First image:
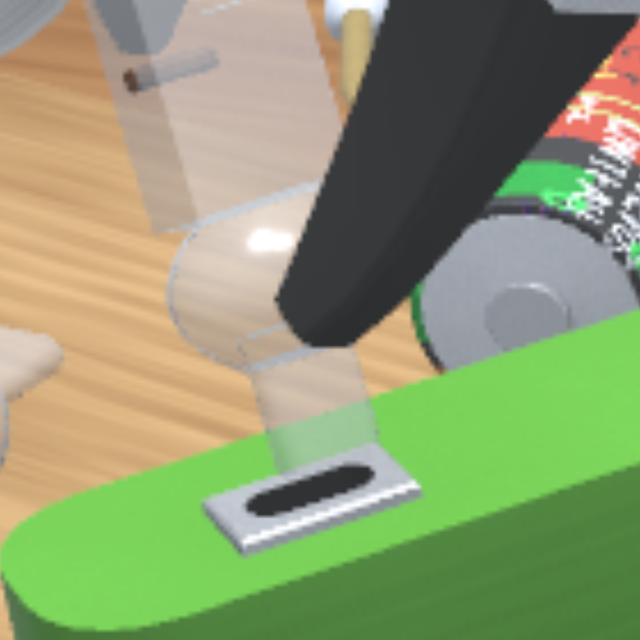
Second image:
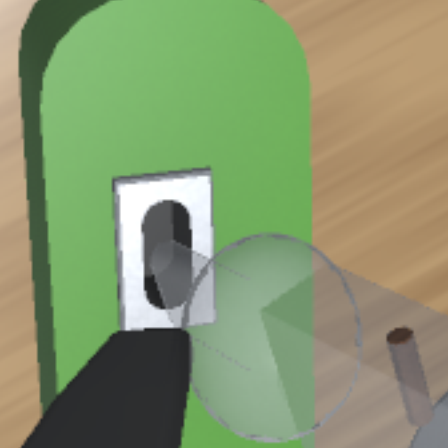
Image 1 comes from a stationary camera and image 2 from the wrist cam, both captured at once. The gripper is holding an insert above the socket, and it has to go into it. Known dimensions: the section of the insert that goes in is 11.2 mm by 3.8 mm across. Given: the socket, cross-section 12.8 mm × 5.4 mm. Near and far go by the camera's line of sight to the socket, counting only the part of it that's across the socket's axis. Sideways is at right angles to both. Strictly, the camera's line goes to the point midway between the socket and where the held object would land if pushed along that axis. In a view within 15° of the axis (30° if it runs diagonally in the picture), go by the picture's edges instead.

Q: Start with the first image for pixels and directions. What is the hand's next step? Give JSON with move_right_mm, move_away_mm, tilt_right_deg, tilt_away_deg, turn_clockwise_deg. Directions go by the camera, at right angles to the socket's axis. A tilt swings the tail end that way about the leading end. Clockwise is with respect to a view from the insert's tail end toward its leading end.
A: {"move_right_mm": -2.4, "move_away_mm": -0.8, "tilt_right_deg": 6, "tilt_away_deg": -20, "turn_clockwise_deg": 17}
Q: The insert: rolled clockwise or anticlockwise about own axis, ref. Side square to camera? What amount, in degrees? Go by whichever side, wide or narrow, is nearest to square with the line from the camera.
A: Anticlockwise, 32°
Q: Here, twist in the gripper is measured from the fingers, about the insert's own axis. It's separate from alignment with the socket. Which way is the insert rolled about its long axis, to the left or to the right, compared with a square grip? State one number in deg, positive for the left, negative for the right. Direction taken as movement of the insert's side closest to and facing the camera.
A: -17
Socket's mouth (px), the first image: [310, 490]
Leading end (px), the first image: [330, 459]
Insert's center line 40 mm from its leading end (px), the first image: [209, 49]
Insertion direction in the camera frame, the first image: [0.12, 0.88, 0.47]
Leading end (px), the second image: [174, 284]
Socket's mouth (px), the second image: [167, 255]
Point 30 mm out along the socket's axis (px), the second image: [235, 372]
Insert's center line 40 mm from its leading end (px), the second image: [427, 421]
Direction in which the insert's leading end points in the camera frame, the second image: [-0.66, -0.18, 0.73]
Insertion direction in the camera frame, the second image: [-0.35, -0.23, 0.91]
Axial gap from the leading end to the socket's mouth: 0.2 cm
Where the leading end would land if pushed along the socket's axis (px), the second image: [169, 277]
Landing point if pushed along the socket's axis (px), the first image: [334, 481]
